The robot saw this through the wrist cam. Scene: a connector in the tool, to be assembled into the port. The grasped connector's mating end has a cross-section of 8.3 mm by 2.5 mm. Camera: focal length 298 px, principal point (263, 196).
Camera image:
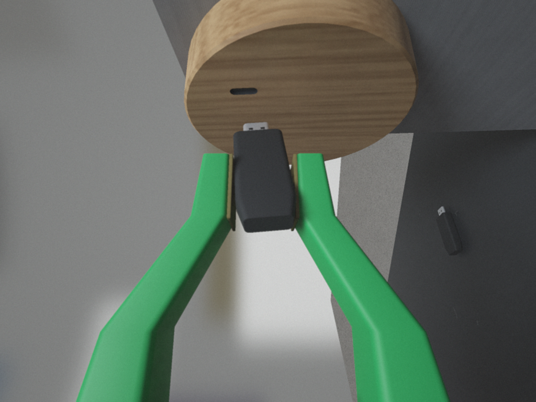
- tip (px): (256, 125)
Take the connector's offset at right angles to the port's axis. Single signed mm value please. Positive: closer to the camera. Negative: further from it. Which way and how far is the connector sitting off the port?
-3
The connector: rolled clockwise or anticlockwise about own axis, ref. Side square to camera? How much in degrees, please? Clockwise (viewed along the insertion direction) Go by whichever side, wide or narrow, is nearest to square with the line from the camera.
clockwise, 4°
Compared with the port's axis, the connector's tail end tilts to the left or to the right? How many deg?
right, 4°
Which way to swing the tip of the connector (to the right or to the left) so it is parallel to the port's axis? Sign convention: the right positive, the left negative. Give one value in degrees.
+4
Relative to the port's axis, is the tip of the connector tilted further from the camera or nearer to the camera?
further
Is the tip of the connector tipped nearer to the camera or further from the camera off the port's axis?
further
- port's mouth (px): (243, 91)
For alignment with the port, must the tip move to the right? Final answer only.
no
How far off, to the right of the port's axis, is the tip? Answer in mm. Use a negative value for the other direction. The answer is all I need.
+4
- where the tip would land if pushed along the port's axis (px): (256, 98)
